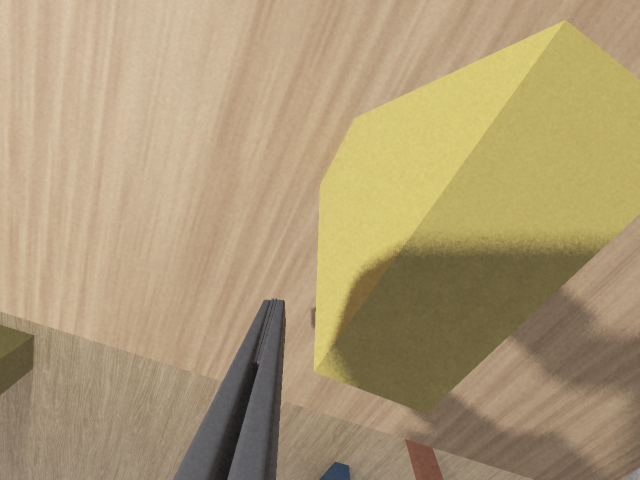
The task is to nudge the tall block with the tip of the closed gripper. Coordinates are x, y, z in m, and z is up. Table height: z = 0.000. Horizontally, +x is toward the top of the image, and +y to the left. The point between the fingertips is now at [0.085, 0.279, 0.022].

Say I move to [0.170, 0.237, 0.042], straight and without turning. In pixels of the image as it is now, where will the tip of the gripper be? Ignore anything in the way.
[376, 140]

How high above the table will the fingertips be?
0.042 m

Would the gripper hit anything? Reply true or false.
true
